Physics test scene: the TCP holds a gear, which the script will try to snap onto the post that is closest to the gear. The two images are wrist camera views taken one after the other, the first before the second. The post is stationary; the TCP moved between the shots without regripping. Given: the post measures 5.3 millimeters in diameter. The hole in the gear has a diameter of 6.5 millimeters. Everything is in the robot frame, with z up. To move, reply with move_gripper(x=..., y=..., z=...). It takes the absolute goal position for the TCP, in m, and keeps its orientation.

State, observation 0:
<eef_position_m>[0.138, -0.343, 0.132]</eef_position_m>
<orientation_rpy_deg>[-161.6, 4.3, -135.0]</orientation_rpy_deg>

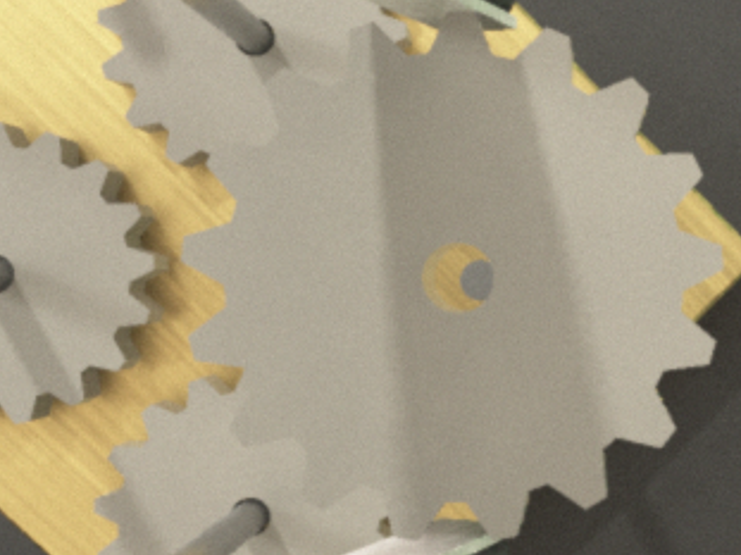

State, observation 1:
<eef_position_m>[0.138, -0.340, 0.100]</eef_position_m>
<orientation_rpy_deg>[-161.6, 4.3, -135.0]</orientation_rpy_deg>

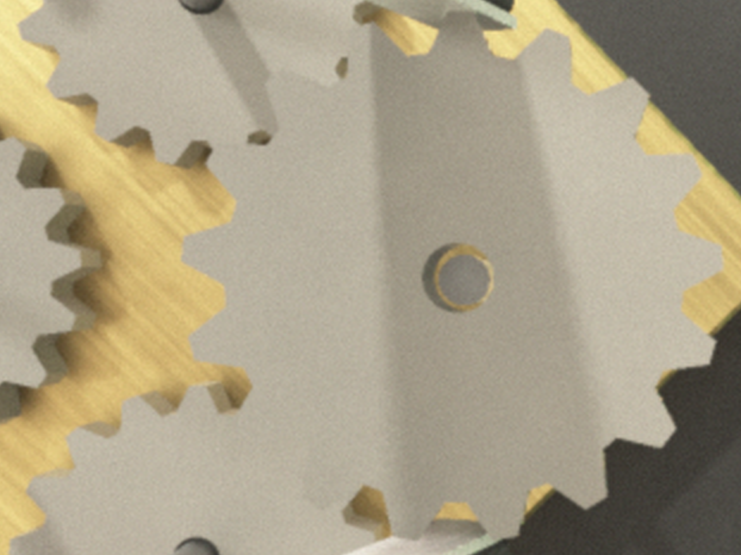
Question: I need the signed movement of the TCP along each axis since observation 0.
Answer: [0.000, 0.003, -0.032]
